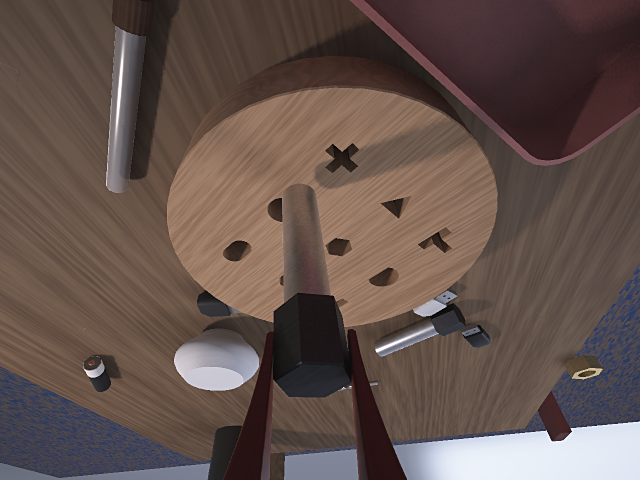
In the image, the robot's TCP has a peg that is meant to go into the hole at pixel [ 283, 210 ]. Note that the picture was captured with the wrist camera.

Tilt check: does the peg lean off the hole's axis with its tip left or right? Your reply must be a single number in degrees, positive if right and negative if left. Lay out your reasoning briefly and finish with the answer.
Tip at [299, 198]
50 mm back along its center line: [307, 293]
If it were straight, that would be at [298, 298]
The difference has a component of 8.6 px right
At about 3.25 px/mm, that's 8.6 / 3.25 = 2.6 mm
Its back end leans asin(2.6 / 50) = 3° that way, so its tip points left
Answer: -3

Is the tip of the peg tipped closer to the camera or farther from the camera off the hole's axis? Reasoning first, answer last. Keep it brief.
Tip at [299, 198]
50 mm back along its center line: [307, 293]
If it were straight, that would be at [298, 298]
The difference has a component of 5.6 px closer to the camera
At about 1.92 px/mm, that's 5.6 / 1.92 = 2.9 mm
Its back end leans asin(2.9 / 50) = 3° that way, so its tip points farther from the camera
Answer: Farther

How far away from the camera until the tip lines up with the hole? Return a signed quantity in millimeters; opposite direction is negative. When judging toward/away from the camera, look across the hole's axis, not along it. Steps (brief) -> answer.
Tip at [299, 198], hole at [283, 210]
Gap along the axis ≈ 9.2 mm
Pushed straight in, it lands at [299, 185]
Its miss has a component of 26.1 px closer to the camera
Scale that way ≈ 1.77 px/mm
Offset = 26.1 / 1.77 = 14.7 mm
Answer: 14.7

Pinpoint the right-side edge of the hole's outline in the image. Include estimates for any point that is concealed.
[299, 211]

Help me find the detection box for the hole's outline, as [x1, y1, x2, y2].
[267, 197, 299, 222]

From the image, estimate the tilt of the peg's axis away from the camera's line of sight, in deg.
35

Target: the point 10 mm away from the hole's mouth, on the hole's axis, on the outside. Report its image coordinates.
[282, 225]

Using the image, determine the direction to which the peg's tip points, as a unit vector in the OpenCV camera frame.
[-0.09, -0.67, 0.74]
